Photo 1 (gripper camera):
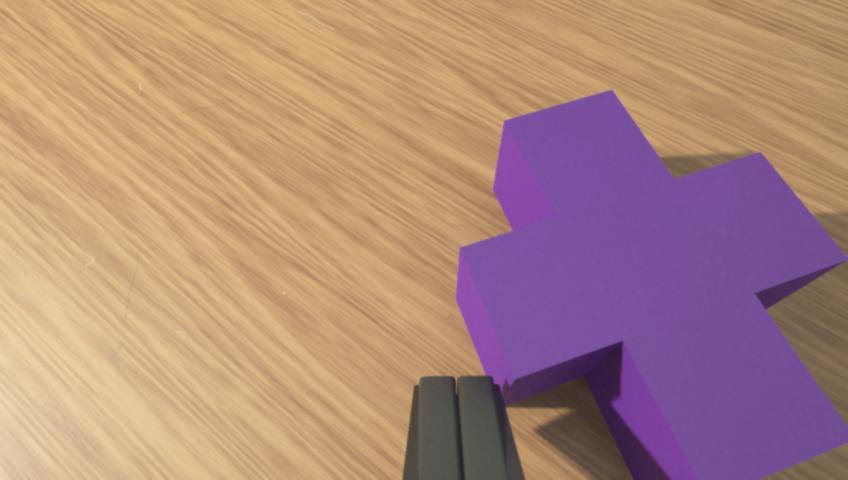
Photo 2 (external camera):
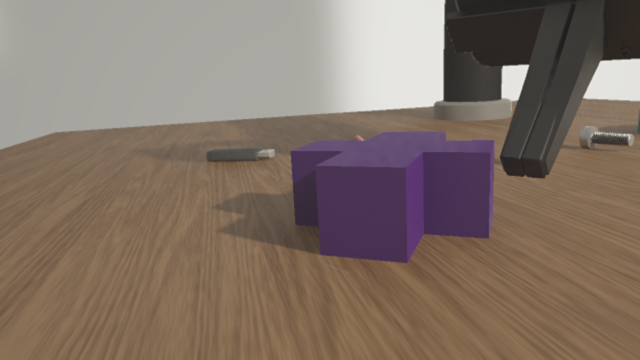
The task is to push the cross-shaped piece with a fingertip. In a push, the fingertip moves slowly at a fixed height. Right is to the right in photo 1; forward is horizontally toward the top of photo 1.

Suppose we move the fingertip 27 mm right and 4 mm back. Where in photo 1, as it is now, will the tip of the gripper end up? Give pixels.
[591, 414]

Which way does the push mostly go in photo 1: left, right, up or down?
right

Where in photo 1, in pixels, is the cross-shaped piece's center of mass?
[627, 281]

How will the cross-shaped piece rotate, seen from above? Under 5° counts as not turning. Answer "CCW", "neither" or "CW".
CCW

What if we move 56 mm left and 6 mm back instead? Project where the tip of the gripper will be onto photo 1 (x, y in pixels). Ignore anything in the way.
[179, 429]

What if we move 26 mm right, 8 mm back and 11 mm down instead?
[576, 445]

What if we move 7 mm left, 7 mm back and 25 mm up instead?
[415, 410]
